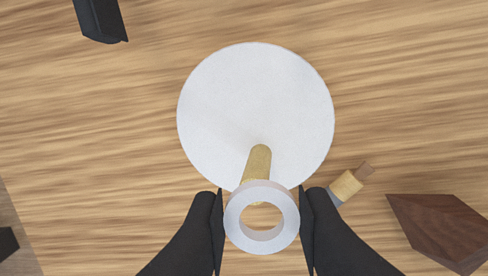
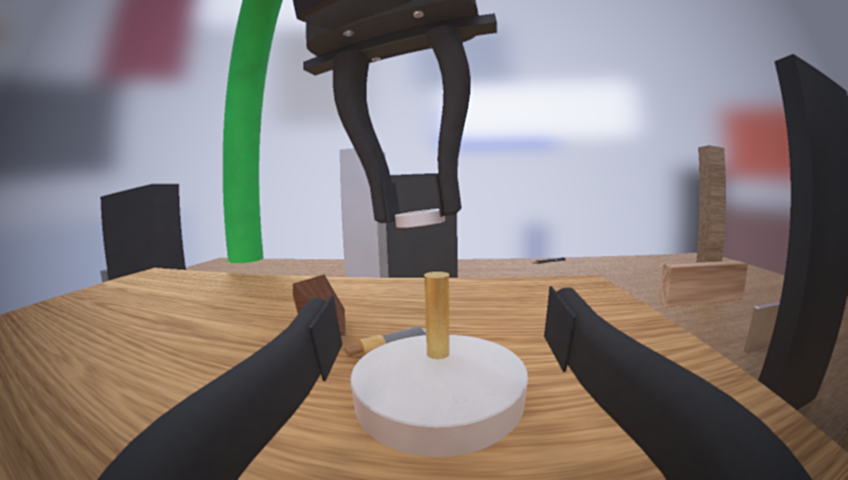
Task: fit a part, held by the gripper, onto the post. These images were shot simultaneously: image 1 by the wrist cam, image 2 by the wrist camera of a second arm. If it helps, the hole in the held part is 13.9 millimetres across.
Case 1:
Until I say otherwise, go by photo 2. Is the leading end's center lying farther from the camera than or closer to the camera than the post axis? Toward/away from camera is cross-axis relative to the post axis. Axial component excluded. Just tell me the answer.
Closer
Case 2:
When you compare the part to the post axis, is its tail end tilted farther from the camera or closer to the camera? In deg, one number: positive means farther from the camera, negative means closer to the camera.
-0.7
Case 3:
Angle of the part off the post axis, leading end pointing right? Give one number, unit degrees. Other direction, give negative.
6.0
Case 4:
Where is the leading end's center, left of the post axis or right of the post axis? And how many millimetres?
Left, 7 mm
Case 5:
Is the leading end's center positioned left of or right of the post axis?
Left
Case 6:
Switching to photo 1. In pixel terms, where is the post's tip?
(252, 192)
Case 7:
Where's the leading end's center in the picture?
(261, 212)
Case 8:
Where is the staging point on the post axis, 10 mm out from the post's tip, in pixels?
(250, 204)
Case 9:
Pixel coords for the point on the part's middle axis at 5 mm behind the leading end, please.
(261, 220)
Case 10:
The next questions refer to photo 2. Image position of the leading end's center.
(420, 223)
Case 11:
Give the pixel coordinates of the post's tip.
(436, 274)
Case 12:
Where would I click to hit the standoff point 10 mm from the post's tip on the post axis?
(436, 255)
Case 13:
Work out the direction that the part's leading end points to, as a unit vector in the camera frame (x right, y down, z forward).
[0.13, 0.98, 0.14]
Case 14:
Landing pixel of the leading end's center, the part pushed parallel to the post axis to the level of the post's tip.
(422, 277)
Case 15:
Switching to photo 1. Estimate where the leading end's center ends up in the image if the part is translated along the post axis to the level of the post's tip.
(265, 177)
